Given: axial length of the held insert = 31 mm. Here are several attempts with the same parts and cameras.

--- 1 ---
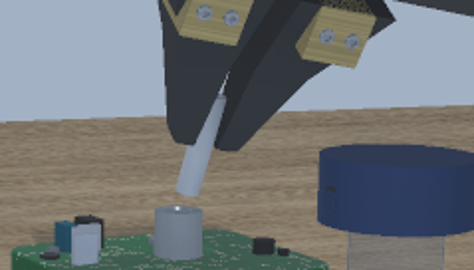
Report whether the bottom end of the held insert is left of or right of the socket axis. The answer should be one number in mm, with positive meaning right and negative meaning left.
+2.3
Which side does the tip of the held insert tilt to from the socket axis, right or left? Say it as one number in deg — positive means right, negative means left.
-14
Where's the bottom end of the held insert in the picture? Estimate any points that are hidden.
(186,192)

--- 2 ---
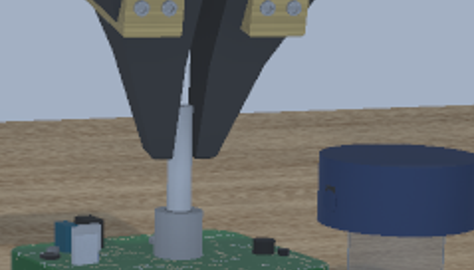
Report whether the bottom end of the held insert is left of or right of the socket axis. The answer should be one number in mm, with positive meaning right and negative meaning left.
0.0
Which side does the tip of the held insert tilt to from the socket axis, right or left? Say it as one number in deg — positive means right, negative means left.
0
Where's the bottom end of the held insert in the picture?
(178,209)

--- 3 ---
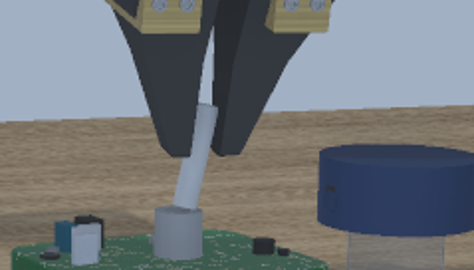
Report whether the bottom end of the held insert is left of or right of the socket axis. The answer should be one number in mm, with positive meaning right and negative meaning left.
+1.6
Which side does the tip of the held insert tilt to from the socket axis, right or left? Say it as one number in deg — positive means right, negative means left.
-12
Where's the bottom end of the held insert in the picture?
(184,206)

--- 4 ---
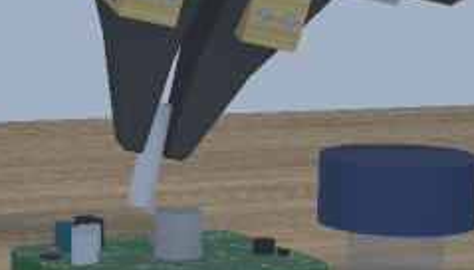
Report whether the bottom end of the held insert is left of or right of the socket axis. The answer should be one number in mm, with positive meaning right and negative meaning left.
-11.7
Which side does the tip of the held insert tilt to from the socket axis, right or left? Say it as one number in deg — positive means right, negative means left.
-11
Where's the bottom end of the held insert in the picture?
(139,205)

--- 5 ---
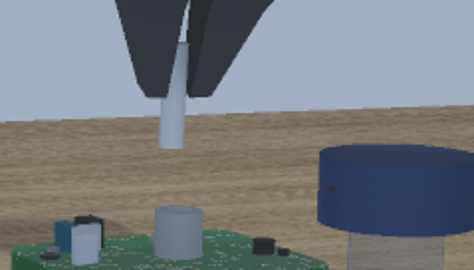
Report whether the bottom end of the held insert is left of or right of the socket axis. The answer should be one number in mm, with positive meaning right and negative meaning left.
-2.8
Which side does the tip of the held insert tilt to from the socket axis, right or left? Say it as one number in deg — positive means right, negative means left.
-2
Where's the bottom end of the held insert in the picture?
(170,147)

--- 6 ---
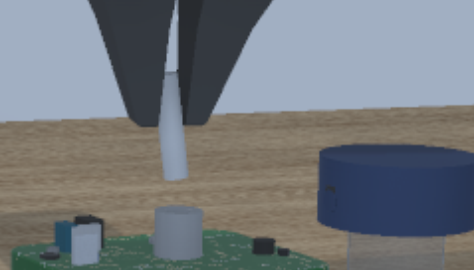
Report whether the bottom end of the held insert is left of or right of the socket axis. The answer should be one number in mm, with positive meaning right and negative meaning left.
-0.9
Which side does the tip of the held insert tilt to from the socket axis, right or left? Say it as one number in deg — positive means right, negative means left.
+7
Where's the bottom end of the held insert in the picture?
(176,177)

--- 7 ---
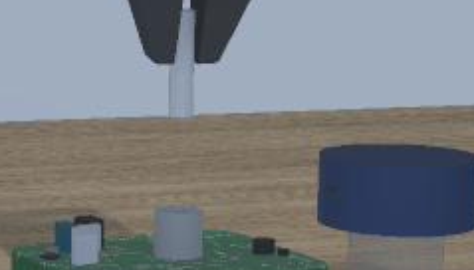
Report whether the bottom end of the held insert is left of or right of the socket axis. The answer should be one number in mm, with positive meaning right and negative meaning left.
0.0
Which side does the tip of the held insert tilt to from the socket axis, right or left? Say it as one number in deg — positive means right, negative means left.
0
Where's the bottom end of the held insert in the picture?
(180,115)

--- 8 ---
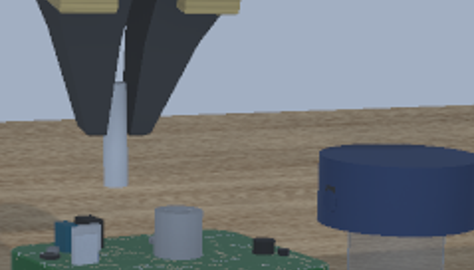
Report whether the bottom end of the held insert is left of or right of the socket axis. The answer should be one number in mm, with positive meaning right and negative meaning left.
-19.0
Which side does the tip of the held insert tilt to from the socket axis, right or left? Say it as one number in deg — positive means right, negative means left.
+2
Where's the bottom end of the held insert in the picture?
(116,185)
